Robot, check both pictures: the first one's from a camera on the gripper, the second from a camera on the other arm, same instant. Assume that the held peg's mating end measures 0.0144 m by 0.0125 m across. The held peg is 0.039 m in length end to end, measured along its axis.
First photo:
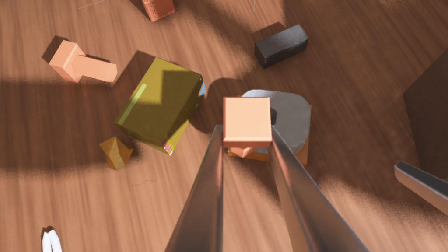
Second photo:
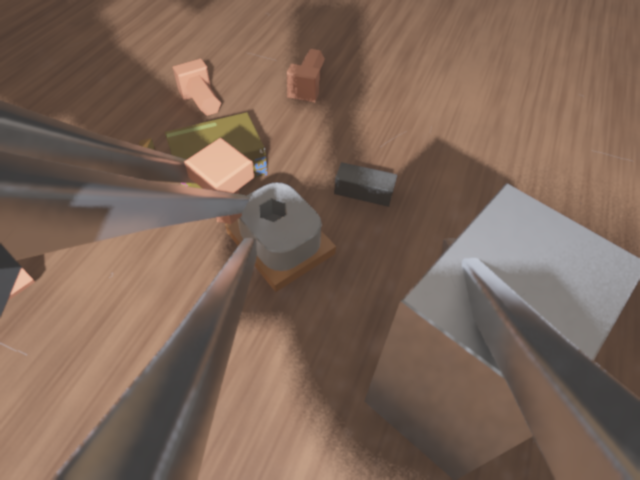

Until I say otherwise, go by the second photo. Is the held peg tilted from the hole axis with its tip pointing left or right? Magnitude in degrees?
Left, 1 degree
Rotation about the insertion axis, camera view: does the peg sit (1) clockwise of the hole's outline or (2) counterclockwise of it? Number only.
2
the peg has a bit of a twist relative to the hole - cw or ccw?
ccw
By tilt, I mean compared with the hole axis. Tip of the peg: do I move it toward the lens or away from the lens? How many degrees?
Toward the lens, 4°
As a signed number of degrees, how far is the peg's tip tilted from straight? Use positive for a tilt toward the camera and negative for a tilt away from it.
-4°
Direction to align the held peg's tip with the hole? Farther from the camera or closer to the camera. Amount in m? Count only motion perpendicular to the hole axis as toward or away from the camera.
0.0000 m
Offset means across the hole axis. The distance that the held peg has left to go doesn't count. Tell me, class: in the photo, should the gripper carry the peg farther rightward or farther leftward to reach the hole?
It should carry it farther rightward.
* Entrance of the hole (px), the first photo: (264, 115)
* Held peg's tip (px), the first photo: (242, 144)
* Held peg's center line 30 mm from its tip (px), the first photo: (245, 124)
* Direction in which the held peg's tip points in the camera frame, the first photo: [0.00, 0.36, 0.93]
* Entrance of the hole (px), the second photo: (272, 209)
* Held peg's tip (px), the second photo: (228, 212)
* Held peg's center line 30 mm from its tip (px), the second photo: (220, 173)
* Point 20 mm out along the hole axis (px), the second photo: (270, 182)
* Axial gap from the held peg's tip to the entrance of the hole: 0.0024 m
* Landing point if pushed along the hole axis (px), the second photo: (228, 216)
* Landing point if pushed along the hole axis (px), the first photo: (242, 146)
